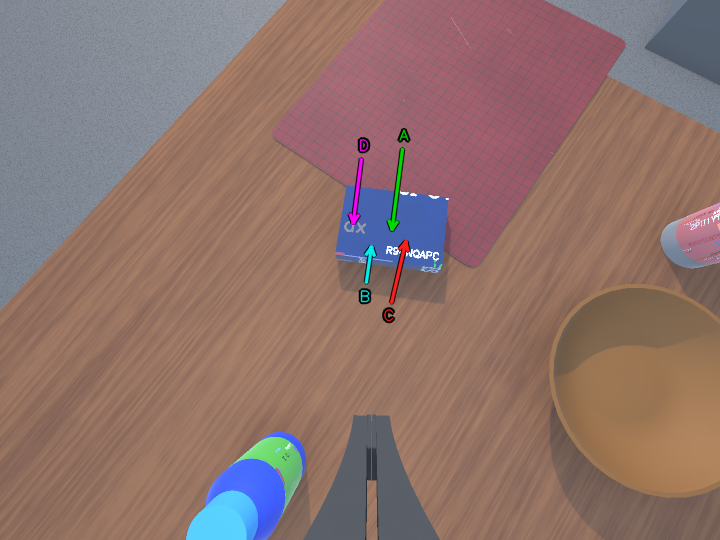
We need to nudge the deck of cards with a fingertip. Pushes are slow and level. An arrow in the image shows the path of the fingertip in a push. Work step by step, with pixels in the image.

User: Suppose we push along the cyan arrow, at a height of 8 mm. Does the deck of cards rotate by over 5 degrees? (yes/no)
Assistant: Center of mass: (392, 229)
Path: (366, 282) to (371, 247)
Looking along the push, its line passes 15 mm left of the center of mass.
Pushing on the left turns it clockwise.
Answer: yes
